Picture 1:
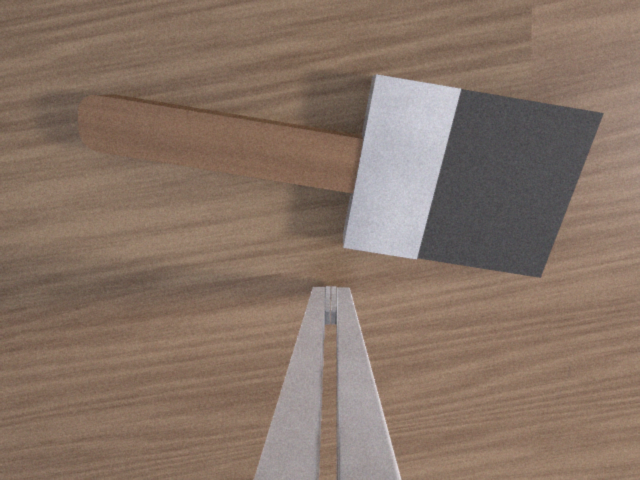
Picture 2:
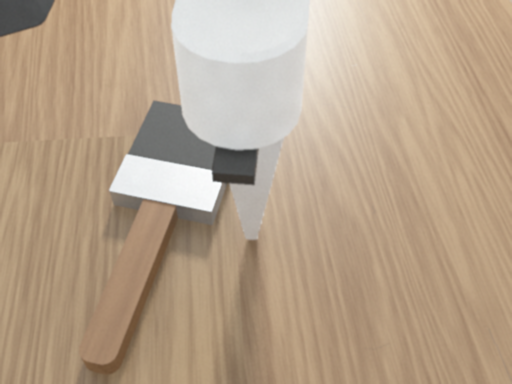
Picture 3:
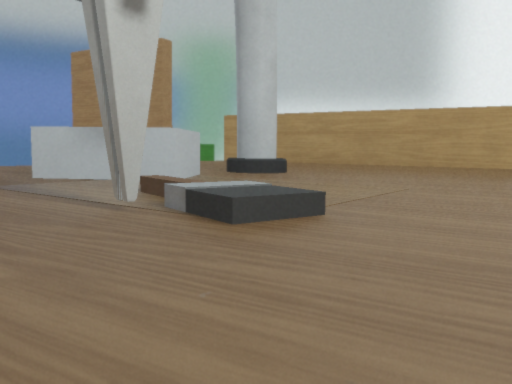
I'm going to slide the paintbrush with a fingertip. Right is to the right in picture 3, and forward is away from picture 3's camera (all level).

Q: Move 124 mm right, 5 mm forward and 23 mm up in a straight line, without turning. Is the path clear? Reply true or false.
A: false
